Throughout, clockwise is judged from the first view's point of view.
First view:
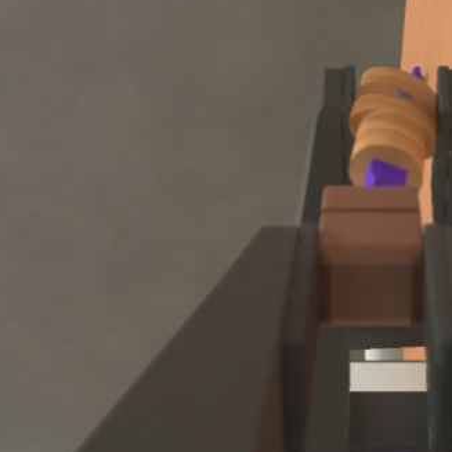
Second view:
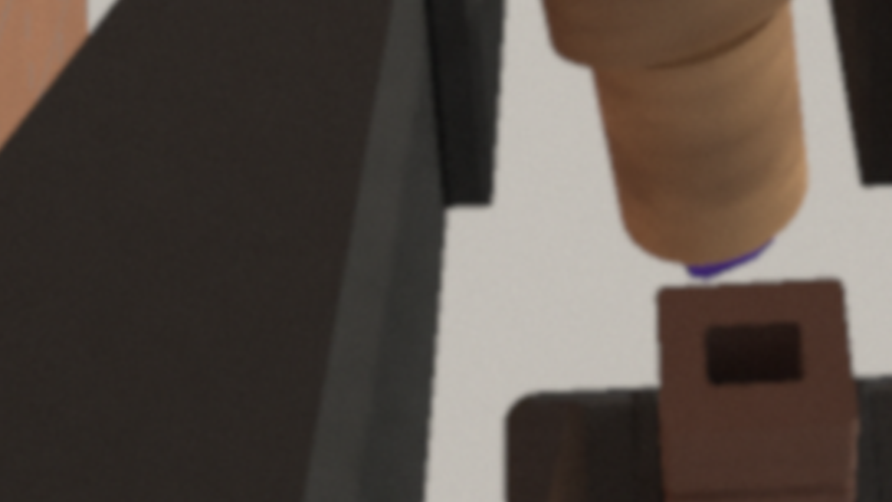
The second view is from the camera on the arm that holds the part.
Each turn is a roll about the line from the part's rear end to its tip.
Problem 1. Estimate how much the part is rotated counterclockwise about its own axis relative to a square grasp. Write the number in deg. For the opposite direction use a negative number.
-21
